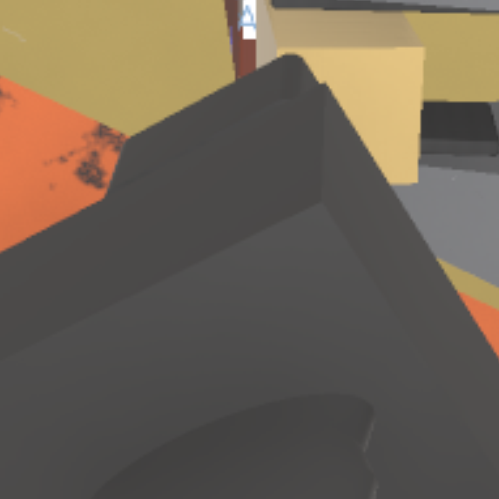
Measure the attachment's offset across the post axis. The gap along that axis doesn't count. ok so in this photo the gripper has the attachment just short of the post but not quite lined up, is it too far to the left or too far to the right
too far to the left
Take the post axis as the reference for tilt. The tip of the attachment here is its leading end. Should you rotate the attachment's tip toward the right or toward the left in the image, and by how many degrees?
Toward the left, 8°
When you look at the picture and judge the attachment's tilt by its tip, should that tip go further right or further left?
The tip should go further left.
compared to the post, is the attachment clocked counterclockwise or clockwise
counterclockwise
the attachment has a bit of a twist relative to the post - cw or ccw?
ccw
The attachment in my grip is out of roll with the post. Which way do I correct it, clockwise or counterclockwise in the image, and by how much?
Clockwise, by 32°.
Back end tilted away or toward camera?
away
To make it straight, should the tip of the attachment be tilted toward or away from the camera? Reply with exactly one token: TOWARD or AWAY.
AWAY
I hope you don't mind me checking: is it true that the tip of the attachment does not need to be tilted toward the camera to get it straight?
Yes
